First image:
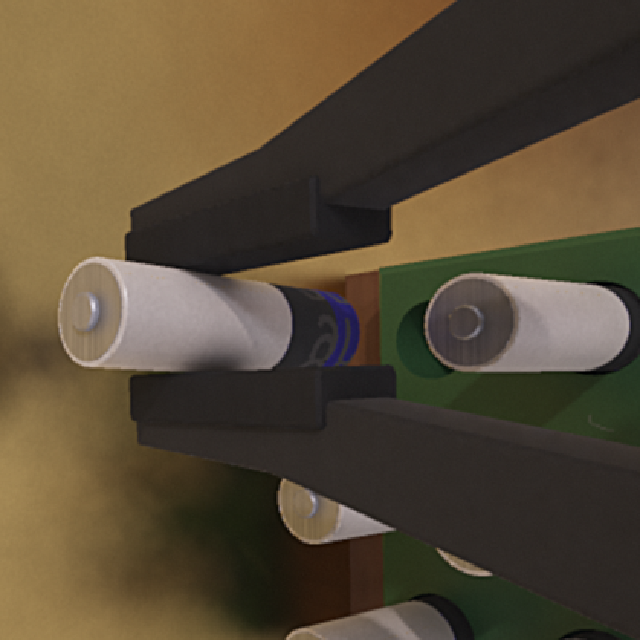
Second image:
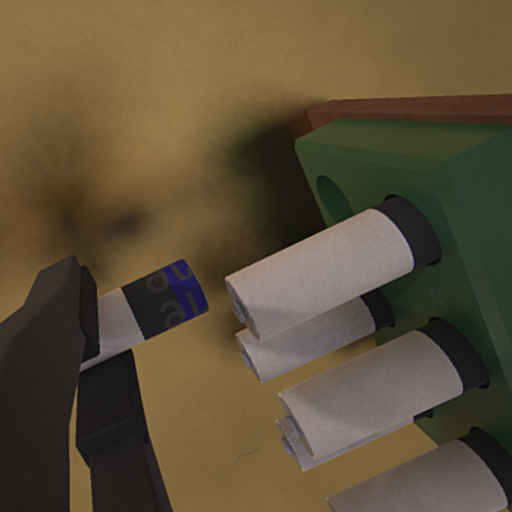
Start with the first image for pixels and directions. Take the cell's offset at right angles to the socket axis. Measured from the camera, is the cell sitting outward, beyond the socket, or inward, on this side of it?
Inward

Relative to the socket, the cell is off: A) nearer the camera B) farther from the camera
A

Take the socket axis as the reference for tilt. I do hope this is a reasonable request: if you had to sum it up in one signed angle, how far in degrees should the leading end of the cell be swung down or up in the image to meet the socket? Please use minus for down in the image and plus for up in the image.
+2°

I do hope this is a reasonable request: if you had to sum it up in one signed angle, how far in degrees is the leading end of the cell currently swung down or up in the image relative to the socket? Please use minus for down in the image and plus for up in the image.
-2°

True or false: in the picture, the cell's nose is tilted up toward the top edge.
False

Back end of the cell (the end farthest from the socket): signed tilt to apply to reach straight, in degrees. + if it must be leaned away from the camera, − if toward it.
4°
